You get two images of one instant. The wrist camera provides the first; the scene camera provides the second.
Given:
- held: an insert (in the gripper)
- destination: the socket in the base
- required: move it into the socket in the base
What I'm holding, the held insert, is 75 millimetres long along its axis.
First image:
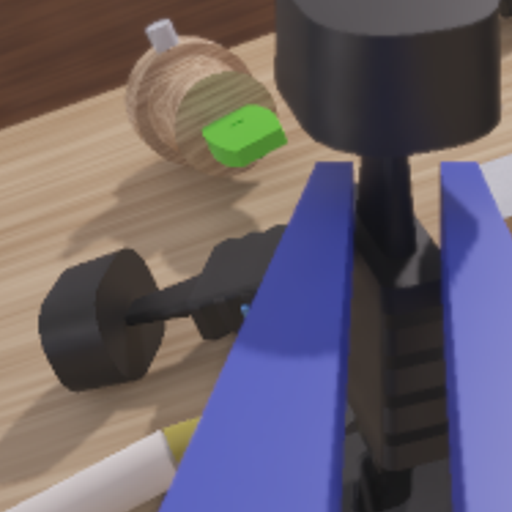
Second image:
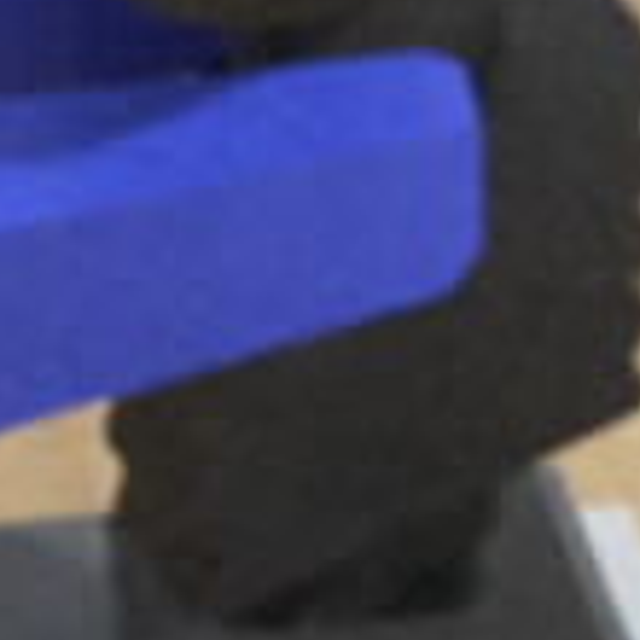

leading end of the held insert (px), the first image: [386, 444]
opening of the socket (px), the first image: [383, 475]
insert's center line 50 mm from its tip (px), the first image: [385, 158]
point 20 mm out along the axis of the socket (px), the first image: [335, 370]
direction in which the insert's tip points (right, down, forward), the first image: [0.00, 0.90, 0.43]
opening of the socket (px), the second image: [349, 577]
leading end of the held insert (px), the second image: [387, 537]
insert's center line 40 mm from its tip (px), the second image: [367, 66]
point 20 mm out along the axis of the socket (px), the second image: [344, 283]
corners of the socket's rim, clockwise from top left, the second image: [213, 552], [460, 525], [488, 603], [234, 631]
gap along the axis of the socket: 0.38 cm
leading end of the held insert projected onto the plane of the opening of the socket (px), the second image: [388, 591]
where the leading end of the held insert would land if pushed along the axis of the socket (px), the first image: [395, 464]
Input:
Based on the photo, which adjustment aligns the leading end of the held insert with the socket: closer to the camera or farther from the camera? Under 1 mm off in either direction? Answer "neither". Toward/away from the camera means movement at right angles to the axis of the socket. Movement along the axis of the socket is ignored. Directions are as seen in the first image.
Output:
closer
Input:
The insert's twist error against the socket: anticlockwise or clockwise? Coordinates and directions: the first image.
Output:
The twist error is anticlockwise.
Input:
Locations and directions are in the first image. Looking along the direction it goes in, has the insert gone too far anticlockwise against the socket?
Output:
Yes
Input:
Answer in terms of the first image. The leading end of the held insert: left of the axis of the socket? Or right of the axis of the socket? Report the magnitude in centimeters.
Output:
right, 0.24 cm
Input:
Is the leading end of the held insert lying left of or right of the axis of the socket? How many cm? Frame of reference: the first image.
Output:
right, 0.24 cm
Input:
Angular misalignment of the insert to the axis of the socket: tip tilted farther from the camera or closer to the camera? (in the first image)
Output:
farther
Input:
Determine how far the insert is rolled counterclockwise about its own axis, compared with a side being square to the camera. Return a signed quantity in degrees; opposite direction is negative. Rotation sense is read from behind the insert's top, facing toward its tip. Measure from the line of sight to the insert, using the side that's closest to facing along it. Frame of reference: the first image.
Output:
19
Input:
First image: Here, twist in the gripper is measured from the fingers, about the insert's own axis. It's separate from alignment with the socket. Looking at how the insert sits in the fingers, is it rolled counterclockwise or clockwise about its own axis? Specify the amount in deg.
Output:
counterclockwise, 20°
